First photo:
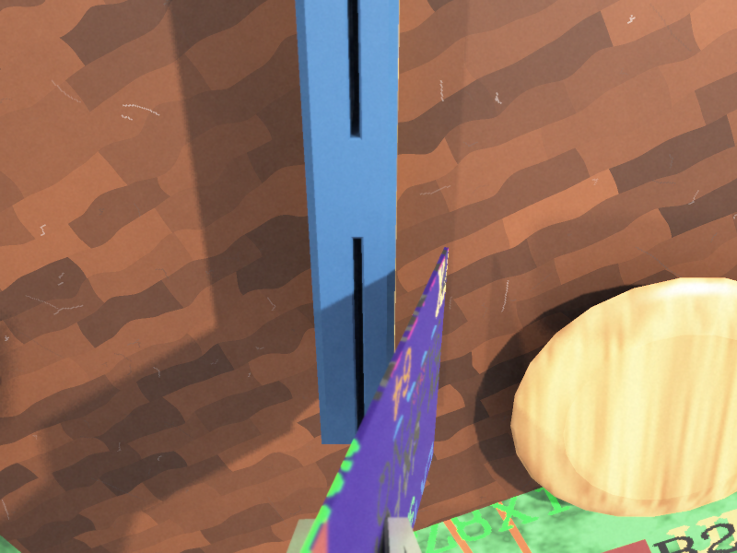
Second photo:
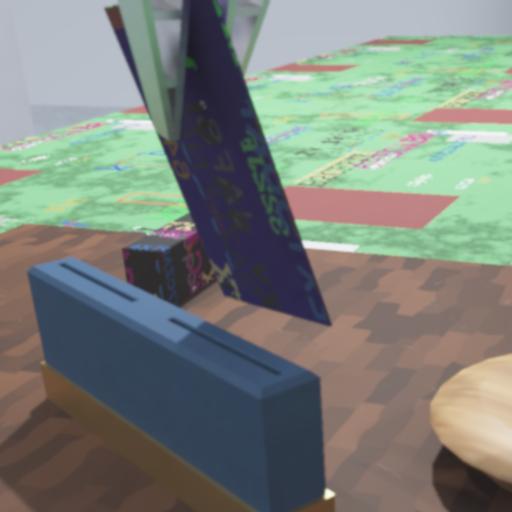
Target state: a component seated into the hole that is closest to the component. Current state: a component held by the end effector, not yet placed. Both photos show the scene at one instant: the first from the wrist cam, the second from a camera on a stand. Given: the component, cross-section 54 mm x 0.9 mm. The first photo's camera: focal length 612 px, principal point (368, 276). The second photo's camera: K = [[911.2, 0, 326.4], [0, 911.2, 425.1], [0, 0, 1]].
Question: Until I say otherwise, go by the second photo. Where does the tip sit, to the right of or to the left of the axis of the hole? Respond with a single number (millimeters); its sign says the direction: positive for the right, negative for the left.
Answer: 15.6
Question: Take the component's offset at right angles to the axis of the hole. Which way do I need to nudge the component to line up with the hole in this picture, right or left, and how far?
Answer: Left, 15.6 mm
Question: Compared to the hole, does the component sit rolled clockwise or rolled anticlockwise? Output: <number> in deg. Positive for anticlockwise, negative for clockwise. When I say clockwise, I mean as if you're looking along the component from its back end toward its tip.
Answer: -1
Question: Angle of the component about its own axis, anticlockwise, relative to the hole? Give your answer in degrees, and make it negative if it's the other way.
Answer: -1
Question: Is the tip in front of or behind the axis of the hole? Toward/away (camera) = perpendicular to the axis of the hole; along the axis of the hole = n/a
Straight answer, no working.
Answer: behind
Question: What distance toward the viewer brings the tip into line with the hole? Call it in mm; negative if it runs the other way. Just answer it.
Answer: 9.6
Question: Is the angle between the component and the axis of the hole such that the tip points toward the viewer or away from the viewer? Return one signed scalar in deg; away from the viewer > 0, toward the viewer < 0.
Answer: 3
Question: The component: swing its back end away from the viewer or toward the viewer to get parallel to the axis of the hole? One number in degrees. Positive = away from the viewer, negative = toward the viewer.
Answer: 3
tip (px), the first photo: (438, 357)
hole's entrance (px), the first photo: (359, 344)
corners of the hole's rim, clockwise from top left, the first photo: (352, 240), (361, 240), (364, 431), (356, 431)
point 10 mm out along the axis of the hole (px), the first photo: (358, 370)
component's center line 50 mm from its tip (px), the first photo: (387, 511)
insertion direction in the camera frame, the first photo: [0.01, -0.48, 0.88]
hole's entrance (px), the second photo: (221, 343)
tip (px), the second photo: (274, 310)
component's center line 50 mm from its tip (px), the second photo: (208, 142)
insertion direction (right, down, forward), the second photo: [0.04, 0.88, 0.47]
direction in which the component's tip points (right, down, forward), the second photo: [0.31, 0.80, 0.51]
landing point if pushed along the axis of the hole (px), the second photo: (275, 326)
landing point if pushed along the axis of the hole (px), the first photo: (436, 345)
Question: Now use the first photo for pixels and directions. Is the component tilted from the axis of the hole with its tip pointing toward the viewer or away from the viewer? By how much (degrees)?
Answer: away, 7°
